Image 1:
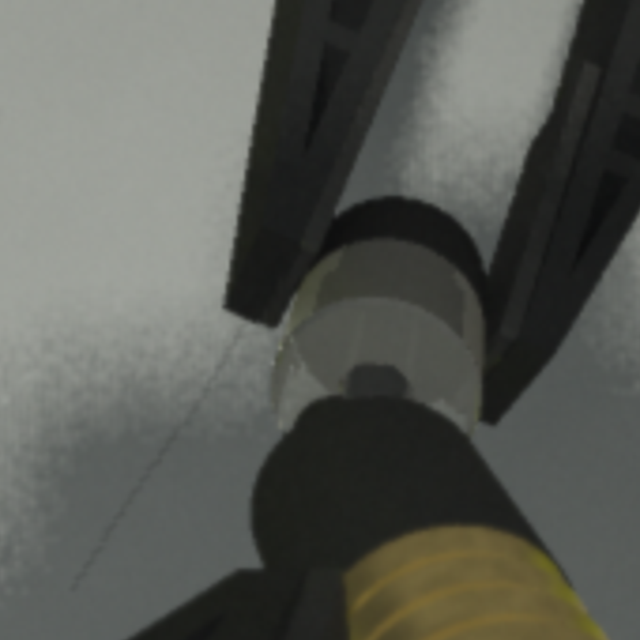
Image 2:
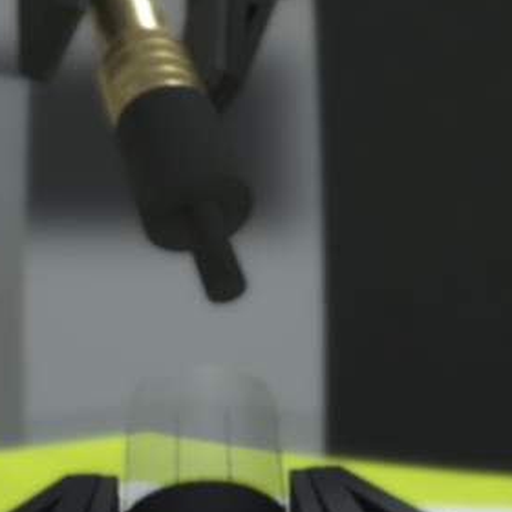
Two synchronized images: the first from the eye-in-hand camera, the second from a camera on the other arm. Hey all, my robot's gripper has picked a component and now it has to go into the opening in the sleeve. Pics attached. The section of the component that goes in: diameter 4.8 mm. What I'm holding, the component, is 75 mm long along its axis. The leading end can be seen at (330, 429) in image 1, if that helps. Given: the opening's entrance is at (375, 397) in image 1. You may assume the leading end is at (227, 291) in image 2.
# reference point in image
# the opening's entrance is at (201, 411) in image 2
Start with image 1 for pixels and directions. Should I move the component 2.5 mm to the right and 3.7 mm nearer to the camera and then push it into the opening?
Not yet. That move goes the wrong way. Tilt the component's rear end 16° to the left and 6° further from the camera, pivoting on its leading end. Move the component 2.5 mm to the right and 3.7 mm further from the camera. Then guide it straight in.
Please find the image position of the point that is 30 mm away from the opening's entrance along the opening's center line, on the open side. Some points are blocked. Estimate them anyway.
(336, 620)
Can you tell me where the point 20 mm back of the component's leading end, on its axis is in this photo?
(405, 574)
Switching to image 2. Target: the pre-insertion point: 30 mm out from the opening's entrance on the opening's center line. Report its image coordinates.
(195, 220)
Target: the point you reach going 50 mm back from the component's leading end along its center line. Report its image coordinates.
(130, 30)
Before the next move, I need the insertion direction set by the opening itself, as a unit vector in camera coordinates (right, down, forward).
[0.01, 0.57, -0.82]
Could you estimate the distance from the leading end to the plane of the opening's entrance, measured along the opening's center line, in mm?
14.0 mm
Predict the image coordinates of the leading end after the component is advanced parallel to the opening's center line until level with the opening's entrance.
(234, 391)
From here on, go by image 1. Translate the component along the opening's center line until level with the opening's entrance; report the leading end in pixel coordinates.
(349, 343)
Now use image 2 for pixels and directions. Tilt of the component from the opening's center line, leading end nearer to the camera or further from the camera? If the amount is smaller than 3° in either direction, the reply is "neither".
further
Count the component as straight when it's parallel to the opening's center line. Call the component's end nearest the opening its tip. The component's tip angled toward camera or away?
away
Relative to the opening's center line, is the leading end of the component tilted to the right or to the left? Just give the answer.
right
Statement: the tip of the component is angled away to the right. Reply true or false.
true
